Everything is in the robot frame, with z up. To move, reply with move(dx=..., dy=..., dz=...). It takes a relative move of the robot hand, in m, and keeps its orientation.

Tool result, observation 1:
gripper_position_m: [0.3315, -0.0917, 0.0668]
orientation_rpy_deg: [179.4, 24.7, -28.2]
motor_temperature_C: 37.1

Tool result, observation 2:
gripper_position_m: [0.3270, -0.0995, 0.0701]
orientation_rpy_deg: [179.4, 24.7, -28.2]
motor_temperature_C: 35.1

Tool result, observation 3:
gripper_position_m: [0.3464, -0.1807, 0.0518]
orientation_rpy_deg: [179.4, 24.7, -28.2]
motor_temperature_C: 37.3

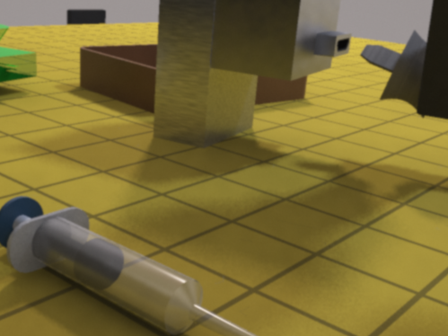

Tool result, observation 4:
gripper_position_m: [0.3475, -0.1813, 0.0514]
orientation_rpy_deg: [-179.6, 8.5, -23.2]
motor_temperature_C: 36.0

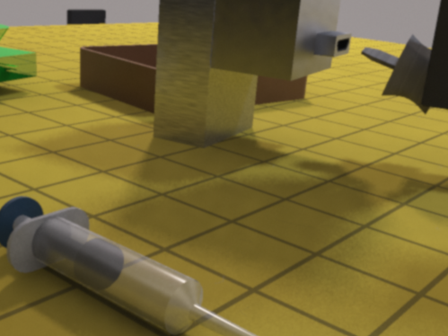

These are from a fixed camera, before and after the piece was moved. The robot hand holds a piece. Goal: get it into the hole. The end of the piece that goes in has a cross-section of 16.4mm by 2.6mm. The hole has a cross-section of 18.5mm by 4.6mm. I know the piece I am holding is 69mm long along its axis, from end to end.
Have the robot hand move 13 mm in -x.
move(dx=-0.0130, dy=0.0000, dz=0.0000)

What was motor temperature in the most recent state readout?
36.0 C
